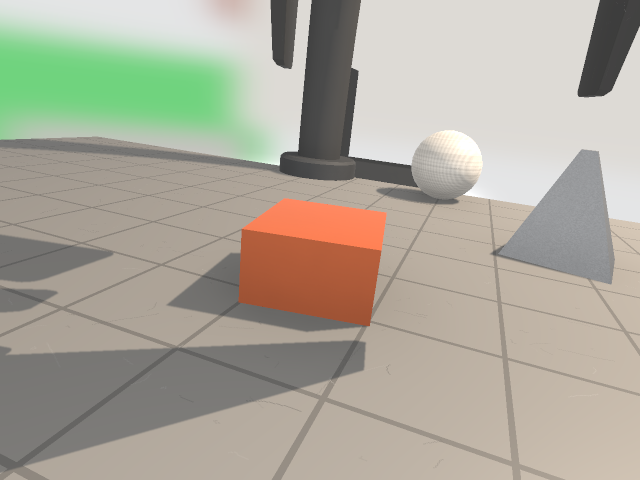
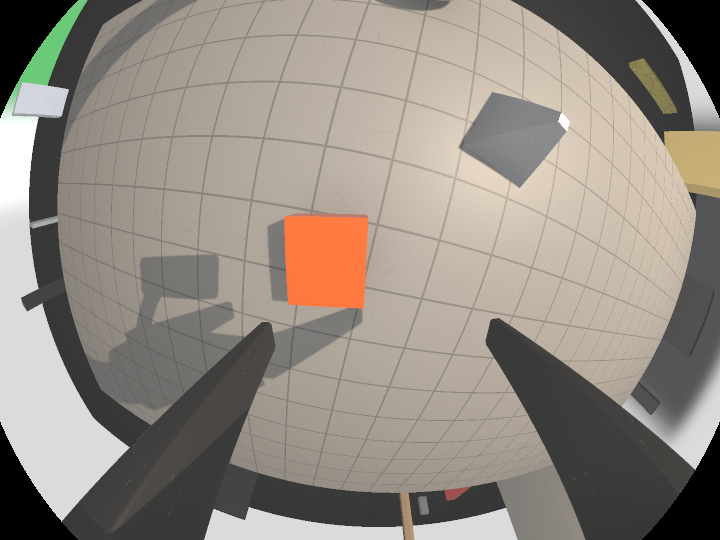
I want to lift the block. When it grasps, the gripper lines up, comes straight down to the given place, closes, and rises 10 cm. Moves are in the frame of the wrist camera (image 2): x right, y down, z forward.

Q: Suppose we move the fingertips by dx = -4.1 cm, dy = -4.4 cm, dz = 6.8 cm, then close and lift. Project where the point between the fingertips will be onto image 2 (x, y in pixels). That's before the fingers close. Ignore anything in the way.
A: (316, 248)

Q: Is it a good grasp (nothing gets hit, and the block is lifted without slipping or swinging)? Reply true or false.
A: true
